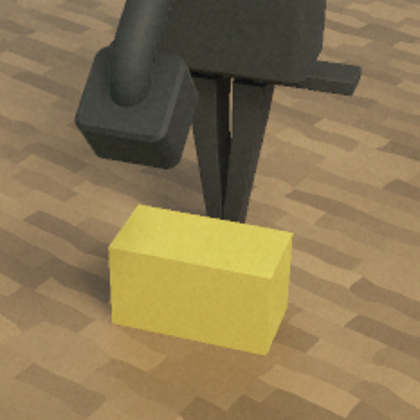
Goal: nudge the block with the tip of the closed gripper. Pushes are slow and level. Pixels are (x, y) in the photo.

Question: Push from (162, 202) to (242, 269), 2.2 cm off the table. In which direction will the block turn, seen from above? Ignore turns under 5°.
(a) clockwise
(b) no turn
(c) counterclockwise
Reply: a
